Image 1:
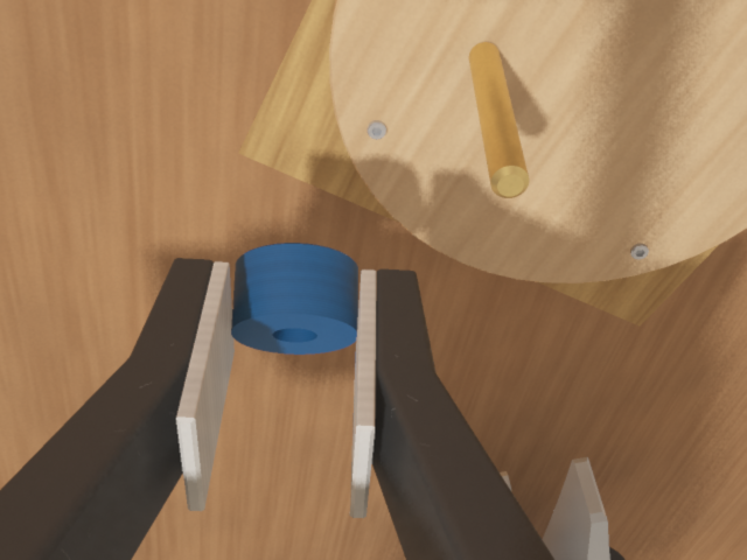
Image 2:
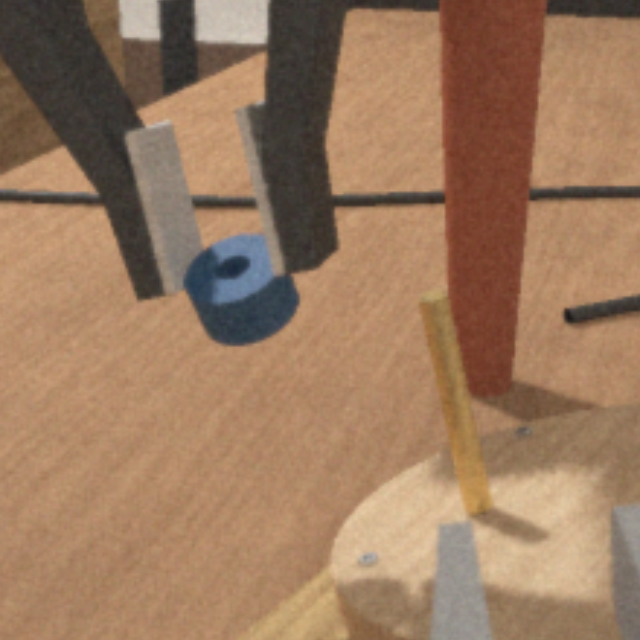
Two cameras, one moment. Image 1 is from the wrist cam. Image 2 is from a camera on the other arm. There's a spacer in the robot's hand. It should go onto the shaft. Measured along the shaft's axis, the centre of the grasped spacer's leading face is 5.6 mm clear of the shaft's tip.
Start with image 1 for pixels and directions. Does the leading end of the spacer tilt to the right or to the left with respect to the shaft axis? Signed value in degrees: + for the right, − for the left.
1
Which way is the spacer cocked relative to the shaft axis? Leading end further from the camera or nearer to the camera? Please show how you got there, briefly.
If it were straight, the spacer would be seen about 39° from end-on
It's seen about 67° from end-on
Its tail end leans 67 - 39 = 28° further from the camera, so its leading end points nearer to the camera
Answer: Nearer
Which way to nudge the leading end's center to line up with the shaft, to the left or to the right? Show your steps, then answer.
Leading end at [297, 267], shaft at [510, 185]
Gap along the axis ≈ 5.6 mm
Pushed straight on, it lands at [299, 246]
Its miss has a component of 212.3 px to the left
Scale that way ≈ 6.31 px/mm
Offset = 212.3 / 6.31 = 33.6 mm
Answer: Right
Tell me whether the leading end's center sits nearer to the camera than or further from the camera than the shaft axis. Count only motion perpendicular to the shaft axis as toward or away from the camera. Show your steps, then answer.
Image 1: leading end at [297, 267], shaft at [510, 185]
Image 2: leading end at [251, 311], shaft at [431, 292]
Let g be the gap along the axis, d the offset away from image 1's camera, and s the offset to the right in image 1
s ≈ -33.7 mm
In image 1 it looks 5.4 mm out along the axis: 0.56 g + 0.81 d + 0.18 s = 5.4
In image 2 it looks 3.9 mm out along the axis: 0.98 g - 0.22 d - 0.02 s = 3.9
Solving: g = 5.6 mm, d = 10.3 mm
Answer: Further
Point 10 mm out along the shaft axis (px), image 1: [518, 223]
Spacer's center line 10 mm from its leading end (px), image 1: [295, 327]
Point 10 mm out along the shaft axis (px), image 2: [421, 244]
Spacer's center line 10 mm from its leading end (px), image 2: [235, 272]
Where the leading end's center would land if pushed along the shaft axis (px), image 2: [258, 338]
